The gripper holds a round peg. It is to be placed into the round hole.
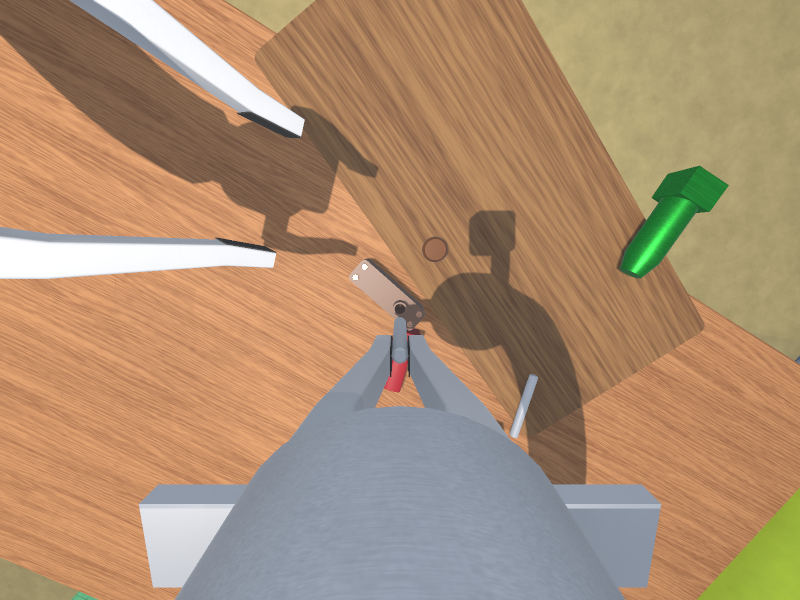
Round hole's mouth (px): (399, 309)
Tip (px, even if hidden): (399, 322)
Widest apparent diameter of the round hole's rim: 10 px
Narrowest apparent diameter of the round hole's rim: 10 px
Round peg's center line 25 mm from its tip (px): (399, 331)
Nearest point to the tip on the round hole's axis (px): (399, 321)
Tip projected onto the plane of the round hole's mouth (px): (399, 310)
